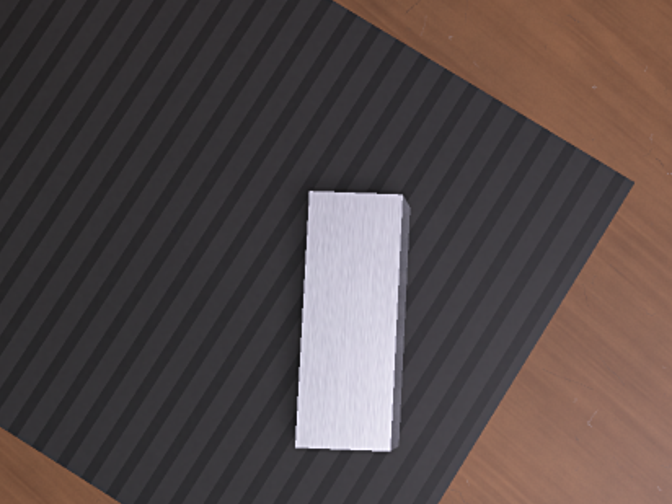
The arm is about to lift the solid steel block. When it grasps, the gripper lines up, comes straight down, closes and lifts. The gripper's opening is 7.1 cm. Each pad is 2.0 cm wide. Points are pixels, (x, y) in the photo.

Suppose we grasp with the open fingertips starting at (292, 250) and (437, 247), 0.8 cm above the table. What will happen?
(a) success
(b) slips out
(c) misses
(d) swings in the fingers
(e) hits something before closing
d
